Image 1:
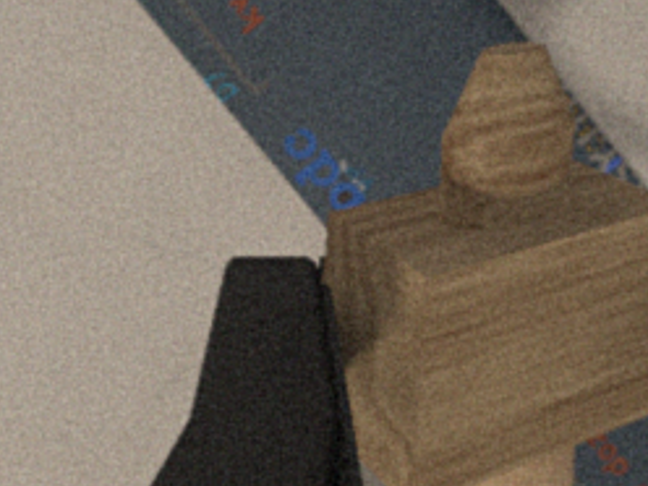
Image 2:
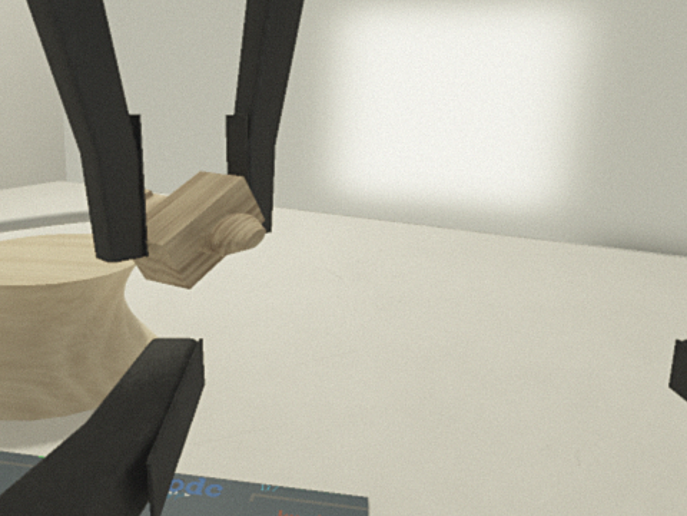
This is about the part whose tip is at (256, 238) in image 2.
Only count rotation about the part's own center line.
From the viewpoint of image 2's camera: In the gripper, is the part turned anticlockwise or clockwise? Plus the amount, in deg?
29° anticlockwise
